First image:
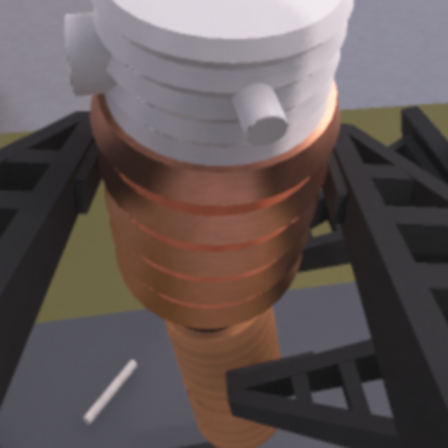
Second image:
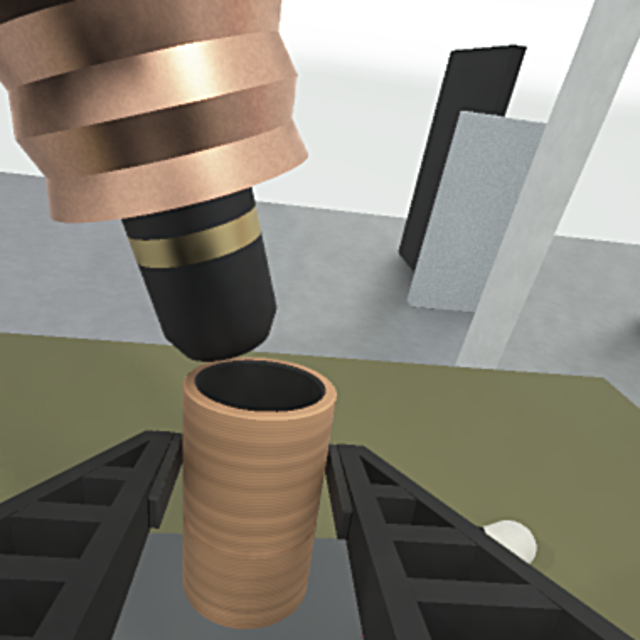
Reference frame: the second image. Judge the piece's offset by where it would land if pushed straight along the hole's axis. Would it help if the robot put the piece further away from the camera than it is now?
No

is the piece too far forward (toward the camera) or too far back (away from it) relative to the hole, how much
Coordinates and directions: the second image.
too far back, 1 mm

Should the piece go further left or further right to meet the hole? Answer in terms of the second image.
right

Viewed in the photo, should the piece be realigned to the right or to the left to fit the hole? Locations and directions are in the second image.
Right

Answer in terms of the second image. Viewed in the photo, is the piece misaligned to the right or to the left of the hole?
Left

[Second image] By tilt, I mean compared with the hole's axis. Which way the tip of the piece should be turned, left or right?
It should be turned to the left.

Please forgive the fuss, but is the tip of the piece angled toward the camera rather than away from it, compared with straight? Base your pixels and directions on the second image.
No

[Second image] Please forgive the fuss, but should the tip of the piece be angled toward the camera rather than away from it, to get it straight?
Yes

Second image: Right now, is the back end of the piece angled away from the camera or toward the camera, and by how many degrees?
Toward the camera, 10 degrees
